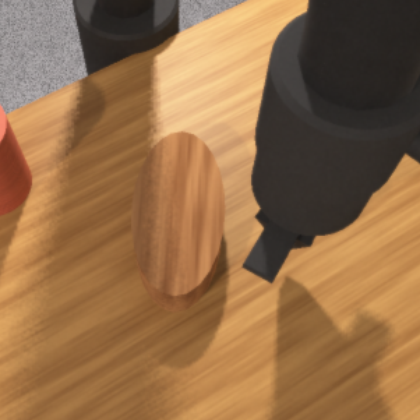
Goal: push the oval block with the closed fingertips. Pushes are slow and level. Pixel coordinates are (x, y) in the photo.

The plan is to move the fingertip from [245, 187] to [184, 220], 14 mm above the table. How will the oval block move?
It slides along with almost no turn.
